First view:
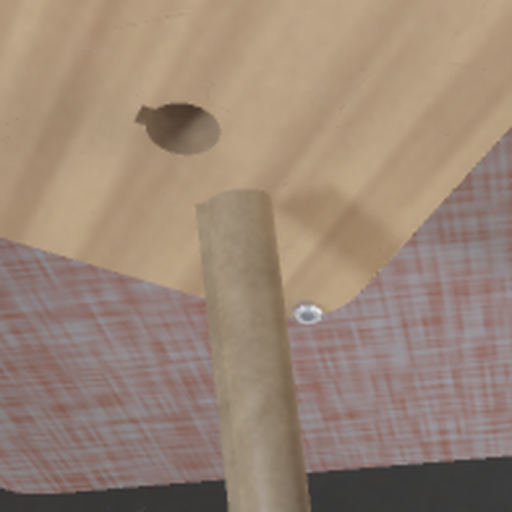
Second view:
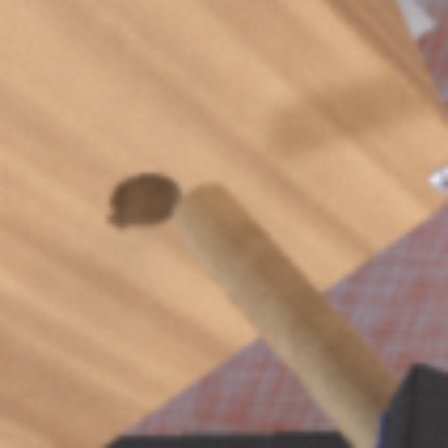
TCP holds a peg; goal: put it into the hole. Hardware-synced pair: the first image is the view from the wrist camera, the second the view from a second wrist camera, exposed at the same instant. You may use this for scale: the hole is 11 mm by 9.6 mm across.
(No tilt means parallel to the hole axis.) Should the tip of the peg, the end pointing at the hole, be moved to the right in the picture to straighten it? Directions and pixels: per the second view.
Yes

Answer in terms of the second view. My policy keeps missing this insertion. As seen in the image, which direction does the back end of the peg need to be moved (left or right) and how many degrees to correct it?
Left, 21 degrees

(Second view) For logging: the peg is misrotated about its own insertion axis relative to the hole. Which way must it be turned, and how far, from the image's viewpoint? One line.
clockwise 31 degrees

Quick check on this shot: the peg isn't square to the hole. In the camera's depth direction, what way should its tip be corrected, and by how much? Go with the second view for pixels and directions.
Away from the camera, 3°

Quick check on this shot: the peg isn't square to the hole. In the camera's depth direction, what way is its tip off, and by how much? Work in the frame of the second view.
Toward the camera, 3°

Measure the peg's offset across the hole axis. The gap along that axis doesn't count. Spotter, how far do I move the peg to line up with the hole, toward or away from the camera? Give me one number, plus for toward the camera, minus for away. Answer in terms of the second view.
-5 mm

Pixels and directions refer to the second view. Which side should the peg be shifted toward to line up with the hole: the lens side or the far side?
the far side

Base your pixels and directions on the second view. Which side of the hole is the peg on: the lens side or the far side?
the lens side

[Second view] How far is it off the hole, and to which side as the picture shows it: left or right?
7 mm to the right

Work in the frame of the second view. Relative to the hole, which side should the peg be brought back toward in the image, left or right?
Left
